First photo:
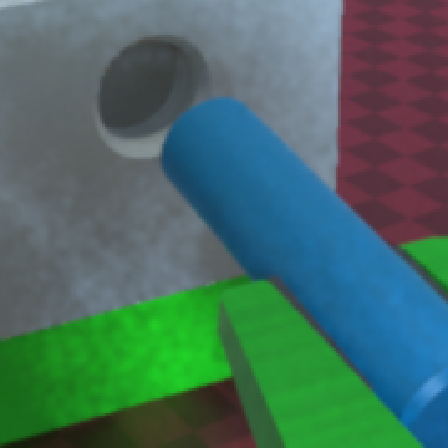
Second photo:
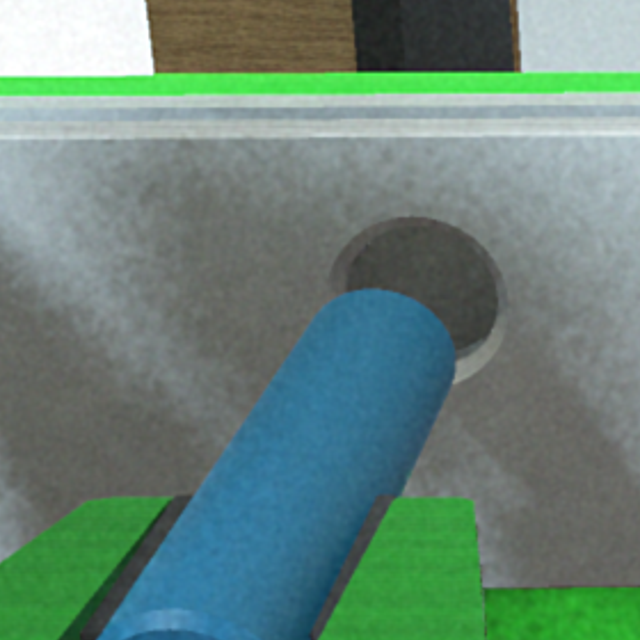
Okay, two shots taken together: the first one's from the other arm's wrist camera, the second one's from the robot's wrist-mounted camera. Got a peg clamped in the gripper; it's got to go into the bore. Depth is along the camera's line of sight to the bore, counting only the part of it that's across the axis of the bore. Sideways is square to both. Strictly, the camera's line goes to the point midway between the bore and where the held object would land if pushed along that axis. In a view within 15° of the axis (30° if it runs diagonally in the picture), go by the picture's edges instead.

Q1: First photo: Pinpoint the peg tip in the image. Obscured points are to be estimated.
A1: (205, 140)

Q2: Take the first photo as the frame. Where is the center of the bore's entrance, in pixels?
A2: (152, 97)

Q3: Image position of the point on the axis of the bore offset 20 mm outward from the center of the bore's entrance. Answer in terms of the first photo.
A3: (228, 157)

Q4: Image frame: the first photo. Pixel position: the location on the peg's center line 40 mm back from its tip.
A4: (393, 345)

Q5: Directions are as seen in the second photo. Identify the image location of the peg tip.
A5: (383, 352)

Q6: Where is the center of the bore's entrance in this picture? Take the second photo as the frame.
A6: (417, 304)

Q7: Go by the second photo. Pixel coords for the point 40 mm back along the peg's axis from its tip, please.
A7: (241, 605)

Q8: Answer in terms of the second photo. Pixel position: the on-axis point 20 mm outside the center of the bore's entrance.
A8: (367, 370)

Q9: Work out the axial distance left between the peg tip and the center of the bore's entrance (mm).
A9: 14.4 mm

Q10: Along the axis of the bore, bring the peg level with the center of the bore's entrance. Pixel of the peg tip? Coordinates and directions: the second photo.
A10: (418, 305)

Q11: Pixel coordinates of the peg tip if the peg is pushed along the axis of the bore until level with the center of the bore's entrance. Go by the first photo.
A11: (152, 98)

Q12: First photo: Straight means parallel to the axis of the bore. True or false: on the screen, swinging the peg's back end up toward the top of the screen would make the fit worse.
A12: False

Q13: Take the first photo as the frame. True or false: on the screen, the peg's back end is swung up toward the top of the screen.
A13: False

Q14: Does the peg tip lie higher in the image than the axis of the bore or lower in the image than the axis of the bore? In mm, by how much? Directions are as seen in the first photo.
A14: lower, 0.1 mm

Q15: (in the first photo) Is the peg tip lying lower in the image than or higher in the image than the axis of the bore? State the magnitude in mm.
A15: lower, 0.1 mm

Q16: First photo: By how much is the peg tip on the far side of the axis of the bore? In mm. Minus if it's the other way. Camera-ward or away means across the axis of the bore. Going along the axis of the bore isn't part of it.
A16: 0.1
